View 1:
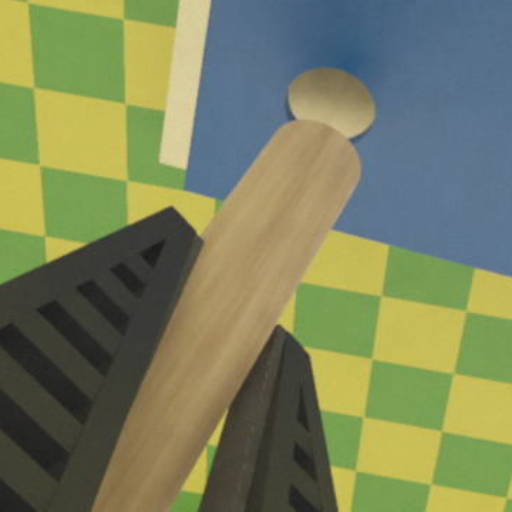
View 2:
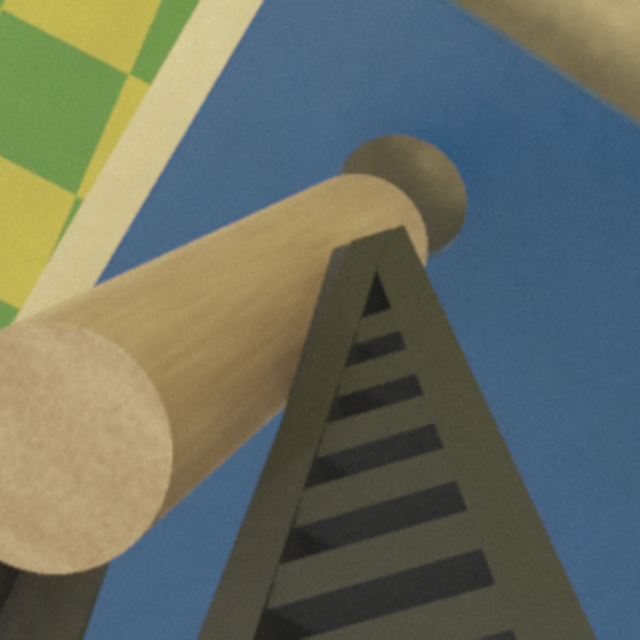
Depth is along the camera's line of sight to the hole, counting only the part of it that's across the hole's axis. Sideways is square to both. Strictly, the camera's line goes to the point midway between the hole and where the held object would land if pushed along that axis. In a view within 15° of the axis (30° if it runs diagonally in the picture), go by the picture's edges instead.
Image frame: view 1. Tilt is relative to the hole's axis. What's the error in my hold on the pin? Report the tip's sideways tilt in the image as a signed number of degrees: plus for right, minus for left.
7.9°
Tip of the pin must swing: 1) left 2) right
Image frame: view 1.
1
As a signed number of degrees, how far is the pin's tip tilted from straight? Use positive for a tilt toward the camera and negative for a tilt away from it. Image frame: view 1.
+5.9°
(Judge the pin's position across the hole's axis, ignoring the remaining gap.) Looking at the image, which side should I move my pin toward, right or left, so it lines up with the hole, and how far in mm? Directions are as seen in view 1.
Left, 0.7 mm
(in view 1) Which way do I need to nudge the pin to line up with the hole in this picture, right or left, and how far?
Left, 0.7 mm
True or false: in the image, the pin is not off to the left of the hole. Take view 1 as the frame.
True
